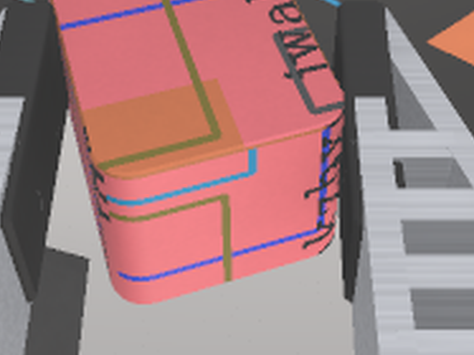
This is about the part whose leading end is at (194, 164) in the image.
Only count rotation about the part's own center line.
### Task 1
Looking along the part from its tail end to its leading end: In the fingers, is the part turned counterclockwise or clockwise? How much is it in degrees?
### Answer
18 degrees counterclockwise
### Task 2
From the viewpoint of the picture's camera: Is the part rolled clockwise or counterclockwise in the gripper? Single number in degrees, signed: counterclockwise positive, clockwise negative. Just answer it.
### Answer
18
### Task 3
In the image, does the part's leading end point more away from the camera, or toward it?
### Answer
away
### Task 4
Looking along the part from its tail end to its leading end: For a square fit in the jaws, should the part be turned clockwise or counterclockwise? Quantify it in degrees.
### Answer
18 degrees clockwise
